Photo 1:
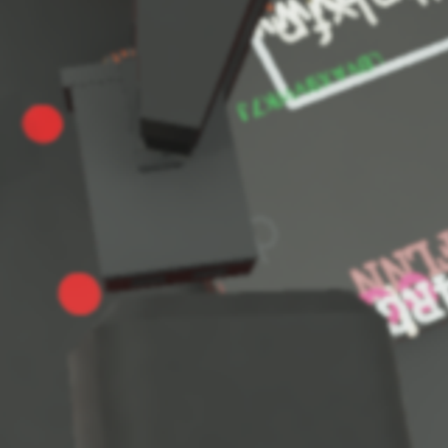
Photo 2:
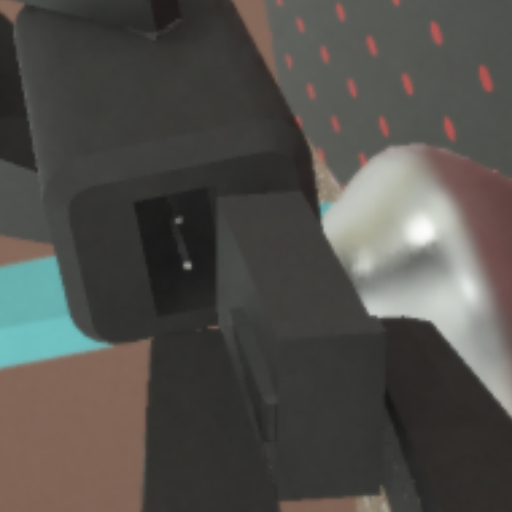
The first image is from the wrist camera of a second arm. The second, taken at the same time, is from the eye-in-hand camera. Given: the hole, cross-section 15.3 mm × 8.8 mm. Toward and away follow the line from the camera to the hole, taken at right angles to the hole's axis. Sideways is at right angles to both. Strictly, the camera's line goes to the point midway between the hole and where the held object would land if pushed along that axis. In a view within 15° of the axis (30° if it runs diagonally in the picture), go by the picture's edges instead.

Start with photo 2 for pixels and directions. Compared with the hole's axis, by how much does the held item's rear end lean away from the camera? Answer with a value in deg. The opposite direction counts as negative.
-4
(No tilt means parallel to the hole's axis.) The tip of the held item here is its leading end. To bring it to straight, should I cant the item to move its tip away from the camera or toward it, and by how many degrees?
Tip toward the camera, 4°
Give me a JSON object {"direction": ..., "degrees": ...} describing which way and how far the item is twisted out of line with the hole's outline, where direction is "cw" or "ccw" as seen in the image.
{"direction": "cw", "degrees": 9}
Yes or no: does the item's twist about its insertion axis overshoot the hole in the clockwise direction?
Yes
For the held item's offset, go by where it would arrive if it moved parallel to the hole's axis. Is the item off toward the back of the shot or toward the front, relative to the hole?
Toward the front
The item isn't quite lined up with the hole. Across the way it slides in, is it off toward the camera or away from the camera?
toward
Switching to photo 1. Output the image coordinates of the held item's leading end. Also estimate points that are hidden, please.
(179, 277)
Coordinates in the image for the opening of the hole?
(215, 312)
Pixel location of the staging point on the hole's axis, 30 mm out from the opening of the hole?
(177, 13)
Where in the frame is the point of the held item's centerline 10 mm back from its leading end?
(160, 179)
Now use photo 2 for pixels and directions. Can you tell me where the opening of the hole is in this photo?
(186, 252)
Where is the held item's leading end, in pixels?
(258, 257)
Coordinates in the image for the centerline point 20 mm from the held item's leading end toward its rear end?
(323, 402)
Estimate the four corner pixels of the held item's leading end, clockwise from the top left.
(215, 195), (300, 189), (299, 317), (216, 323)
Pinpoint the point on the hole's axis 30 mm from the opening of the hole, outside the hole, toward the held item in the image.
(267, 499)
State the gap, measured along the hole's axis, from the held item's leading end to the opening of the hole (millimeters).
4.5 mm
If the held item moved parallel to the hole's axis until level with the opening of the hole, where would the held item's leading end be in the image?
(246, 228)
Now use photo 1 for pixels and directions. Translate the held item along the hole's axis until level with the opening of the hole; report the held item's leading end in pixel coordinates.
(184, 324)
